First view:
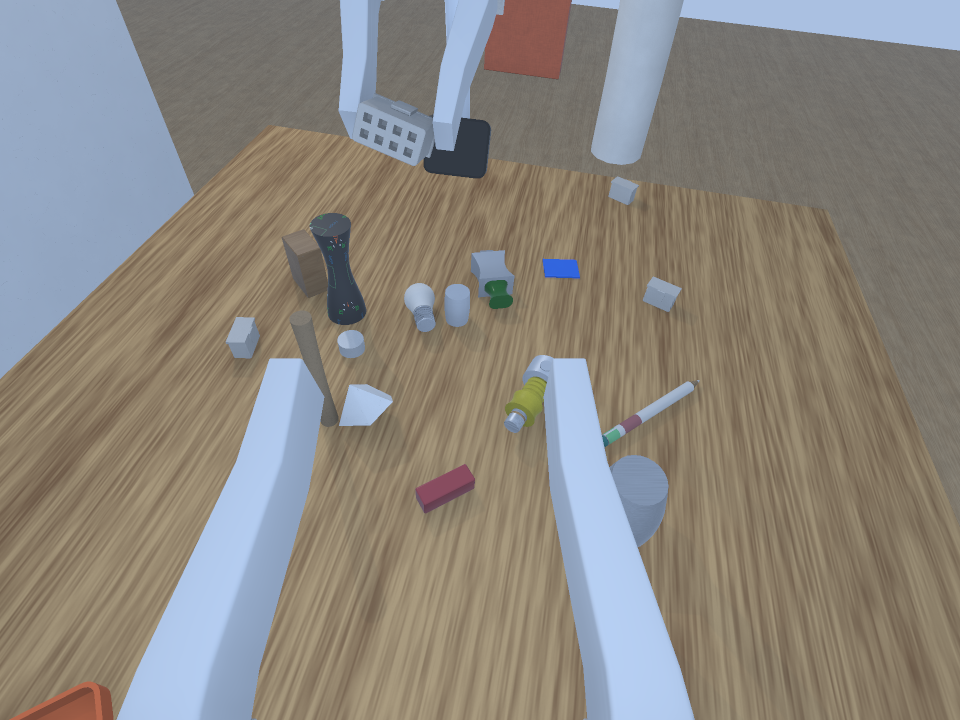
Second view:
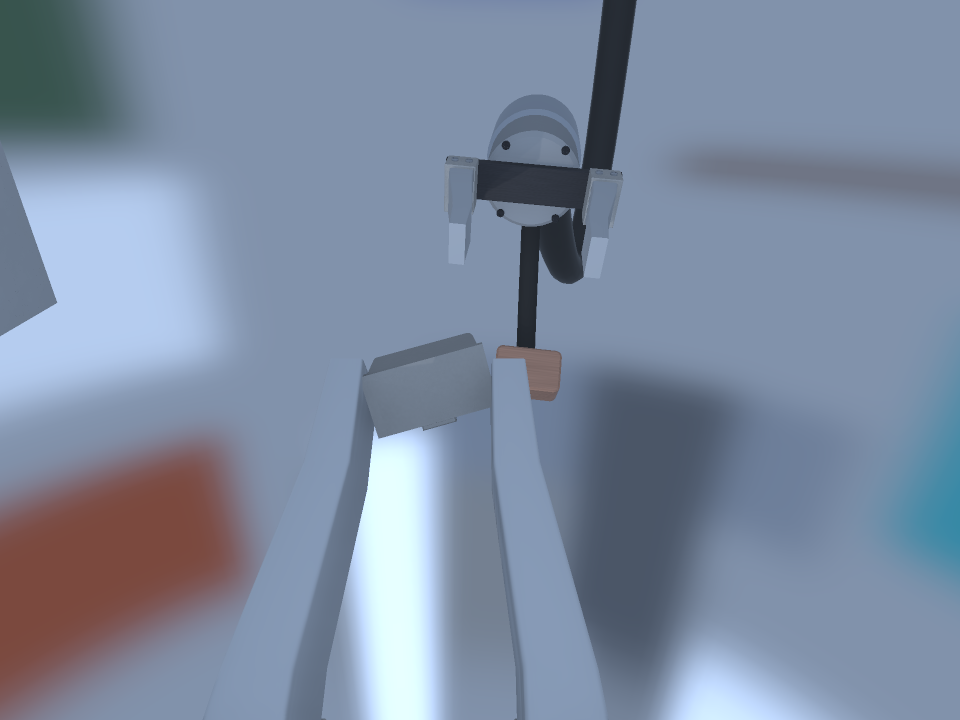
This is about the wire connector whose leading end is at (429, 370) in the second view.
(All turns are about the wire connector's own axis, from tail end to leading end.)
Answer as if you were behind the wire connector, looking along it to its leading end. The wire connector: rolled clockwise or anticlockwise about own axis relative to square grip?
Anticlockwise
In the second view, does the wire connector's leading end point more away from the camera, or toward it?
Away
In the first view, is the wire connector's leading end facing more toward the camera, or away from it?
Toward
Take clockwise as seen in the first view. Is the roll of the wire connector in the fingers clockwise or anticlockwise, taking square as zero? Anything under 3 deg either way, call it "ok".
Clockwise
